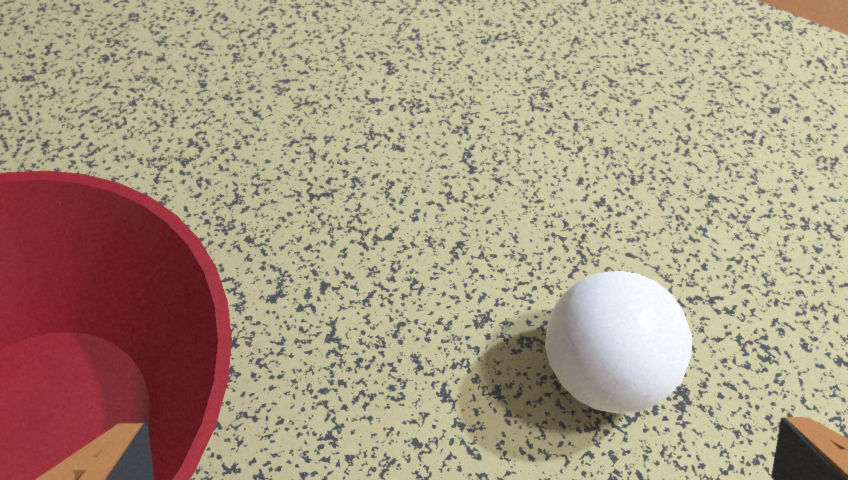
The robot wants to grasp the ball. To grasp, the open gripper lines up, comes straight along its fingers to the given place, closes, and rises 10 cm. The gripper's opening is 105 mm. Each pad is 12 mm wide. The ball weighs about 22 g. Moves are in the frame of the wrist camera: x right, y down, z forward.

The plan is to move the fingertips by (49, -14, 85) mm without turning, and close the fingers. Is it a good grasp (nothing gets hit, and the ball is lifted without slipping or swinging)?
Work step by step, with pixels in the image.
Open fingertips: (438, 313) and (797, 311)
Their height above the table: 29 mm
Way in: clear.
The fingers overlap it by 19 mm from their tips.
Width at the pads: 39 mm
Once gripped, the pads press on it about 15° from head-on.
Weight: about 22 g
Center of mass: (616, 341)
The pads can hold that.
Answer: Yes

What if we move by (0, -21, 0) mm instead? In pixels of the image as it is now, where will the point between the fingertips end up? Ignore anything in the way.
(466, 328)
